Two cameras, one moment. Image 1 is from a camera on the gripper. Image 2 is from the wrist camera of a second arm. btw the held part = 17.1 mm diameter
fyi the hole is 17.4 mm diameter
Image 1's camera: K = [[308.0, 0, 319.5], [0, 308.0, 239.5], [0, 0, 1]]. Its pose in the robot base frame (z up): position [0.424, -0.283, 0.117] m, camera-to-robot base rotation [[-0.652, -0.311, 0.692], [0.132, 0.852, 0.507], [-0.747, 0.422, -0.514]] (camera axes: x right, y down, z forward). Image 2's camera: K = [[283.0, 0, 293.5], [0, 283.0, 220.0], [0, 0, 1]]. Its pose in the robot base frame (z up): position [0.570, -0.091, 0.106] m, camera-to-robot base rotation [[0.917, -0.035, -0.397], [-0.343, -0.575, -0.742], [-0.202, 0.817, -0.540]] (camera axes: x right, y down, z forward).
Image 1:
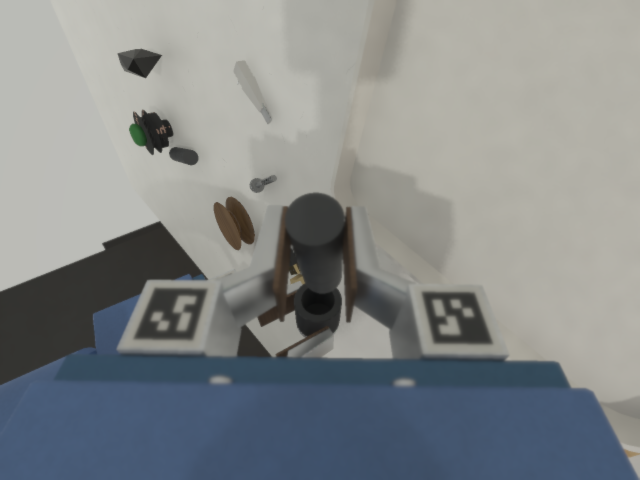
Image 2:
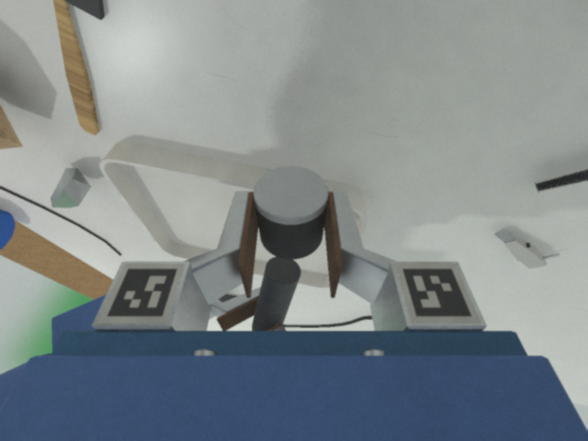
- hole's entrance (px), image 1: (318, 299)
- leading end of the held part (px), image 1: (322, 274)
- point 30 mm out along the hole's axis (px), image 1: (318, 265)
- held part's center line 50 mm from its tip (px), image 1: (314, 221)
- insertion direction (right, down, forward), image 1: [-0.01, 0.65, 0.76]
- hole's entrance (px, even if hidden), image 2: (291, 233)
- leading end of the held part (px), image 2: (283, 269)
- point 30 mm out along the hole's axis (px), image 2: (291, 271)
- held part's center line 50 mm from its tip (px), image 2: (266, 325)
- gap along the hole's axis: 28.1 mm
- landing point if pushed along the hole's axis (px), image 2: (281, 233)
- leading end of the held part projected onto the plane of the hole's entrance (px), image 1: (321, 305)
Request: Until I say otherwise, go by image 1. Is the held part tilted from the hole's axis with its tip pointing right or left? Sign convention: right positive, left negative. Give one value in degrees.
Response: 3.2
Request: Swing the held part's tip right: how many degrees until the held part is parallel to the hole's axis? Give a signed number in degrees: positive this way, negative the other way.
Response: -3.2
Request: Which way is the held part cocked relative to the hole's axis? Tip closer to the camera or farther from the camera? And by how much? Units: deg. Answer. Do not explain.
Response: farther, 16.5°
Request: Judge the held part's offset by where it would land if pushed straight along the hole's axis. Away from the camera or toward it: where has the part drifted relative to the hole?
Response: Toward it
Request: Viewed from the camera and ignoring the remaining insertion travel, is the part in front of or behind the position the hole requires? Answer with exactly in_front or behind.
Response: in_front
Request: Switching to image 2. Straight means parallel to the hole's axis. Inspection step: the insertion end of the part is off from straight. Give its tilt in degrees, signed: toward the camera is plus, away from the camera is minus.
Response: -10.8°
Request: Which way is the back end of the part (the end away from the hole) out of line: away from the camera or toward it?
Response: Toward it
